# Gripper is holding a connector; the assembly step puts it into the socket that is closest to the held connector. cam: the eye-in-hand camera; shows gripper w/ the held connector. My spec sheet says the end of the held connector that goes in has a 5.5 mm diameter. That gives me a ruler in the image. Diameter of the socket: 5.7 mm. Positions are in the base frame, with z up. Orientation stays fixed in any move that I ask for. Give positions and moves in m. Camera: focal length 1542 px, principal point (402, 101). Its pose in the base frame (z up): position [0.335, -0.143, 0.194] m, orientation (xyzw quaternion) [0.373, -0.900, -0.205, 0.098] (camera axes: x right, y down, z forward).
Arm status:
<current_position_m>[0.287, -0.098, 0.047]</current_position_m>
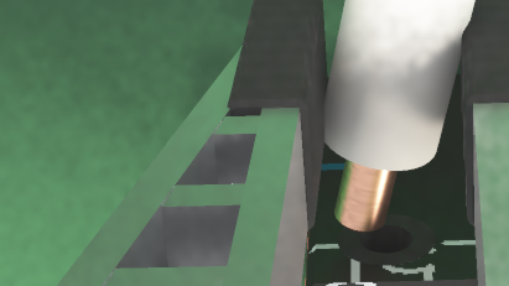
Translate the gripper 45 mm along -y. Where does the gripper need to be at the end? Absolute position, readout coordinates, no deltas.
[0.287, -0.143, 0.047]
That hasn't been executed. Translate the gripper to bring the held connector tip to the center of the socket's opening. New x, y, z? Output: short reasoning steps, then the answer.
Now at [0.287, -0.098, 0.047]
Move by [-0.004, 0.000, -0.001]
x: 0.287 - 0.004 = 0.283
y: -0.098 + 0.000 = -0.098
z: 0.047 - 0.001 = 0.046
Answer: [0.283, -0.098, 0.046]
